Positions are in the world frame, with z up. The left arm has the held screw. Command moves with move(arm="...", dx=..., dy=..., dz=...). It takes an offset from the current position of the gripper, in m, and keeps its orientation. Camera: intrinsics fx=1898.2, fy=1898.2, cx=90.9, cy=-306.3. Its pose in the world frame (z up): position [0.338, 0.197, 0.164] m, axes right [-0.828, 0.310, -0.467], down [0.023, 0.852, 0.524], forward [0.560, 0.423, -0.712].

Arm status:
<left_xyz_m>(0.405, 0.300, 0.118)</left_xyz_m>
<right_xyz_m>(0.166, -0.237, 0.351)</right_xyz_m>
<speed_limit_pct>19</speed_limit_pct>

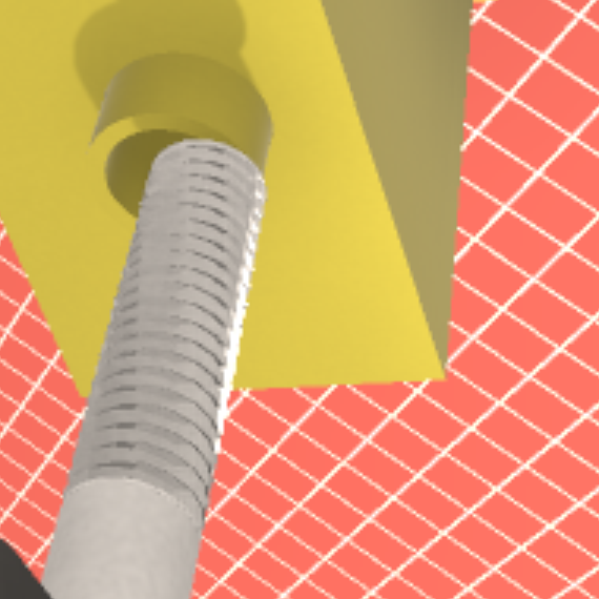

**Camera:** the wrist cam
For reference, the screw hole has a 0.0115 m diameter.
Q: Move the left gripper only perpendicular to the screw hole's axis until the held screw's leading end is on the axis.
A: move(arm="left", dx=0.004, dy=0.002, dz=0.001)
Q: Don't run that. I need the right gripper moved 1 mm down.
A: move(arm="right", dx=0.000, dy=0.000, dz=-0.001)
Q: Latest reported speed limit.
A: 19%
